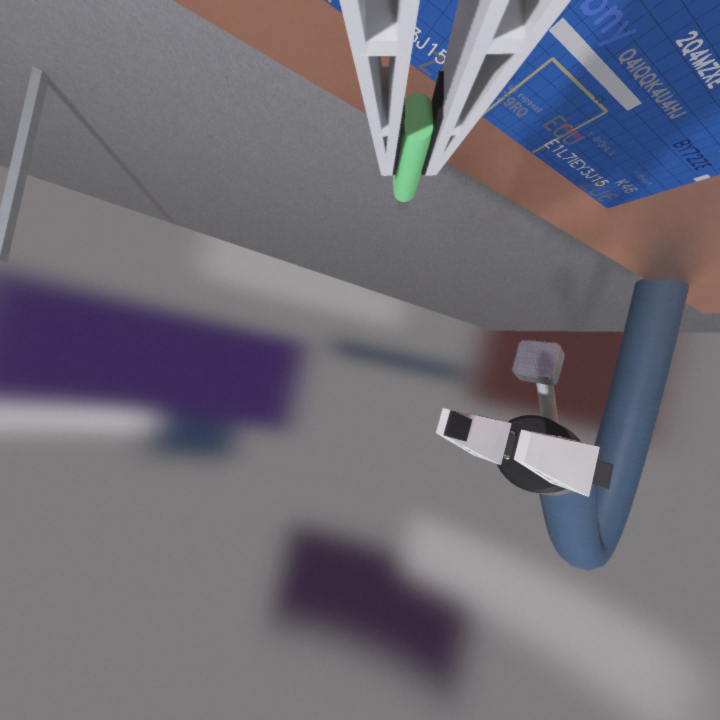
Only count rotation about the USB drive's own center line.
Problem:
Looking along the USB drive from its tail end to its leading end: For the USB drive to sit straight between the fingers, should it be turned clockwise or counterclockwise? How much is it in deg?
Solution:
Clockwise, 4°

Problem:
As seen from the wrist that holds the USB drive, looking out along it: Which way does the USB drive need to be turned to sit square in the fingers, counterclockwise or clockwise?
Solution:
Clockwise
